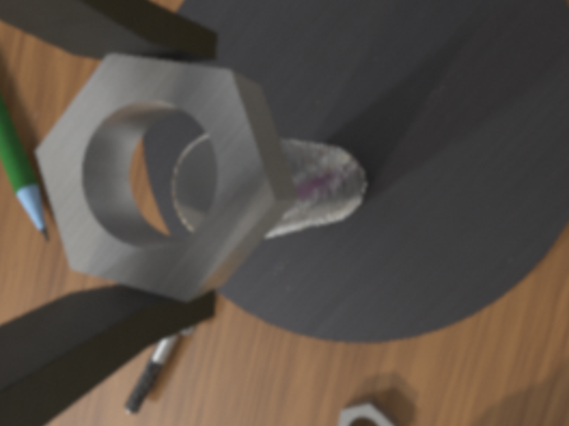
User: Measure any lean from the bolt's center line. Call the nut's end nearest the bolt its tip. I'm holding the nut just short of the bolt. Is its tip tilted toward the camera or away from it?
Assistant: Away from the camera.
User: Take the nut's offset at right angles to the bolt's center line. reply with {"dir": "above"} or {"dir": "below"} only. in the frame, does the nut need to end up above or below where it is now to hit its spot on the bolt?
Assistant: {"dir": "below"}
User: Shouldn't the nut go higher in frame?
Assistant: No
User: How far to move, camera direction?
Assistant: 3.9 mm toward the camera.
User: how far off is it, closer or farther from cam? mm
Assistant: farther, 3.9 mm
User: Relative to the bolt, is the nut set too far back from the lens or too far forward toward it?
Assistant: Too far back from the lens, 3.9 mm.
